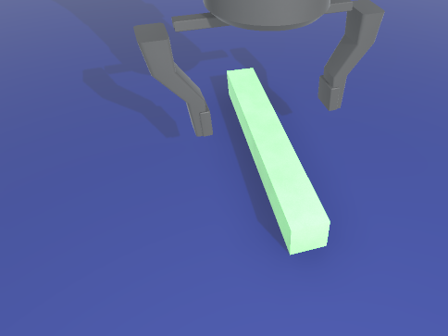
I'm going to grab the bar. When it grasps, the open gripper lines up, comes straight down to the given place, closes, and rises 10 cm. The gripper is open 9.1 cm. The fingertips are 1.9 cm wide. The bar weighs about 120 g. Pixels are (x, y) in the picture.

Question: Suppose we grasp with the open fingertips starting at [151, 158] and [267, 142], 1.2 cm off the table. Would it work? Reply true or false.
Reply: false
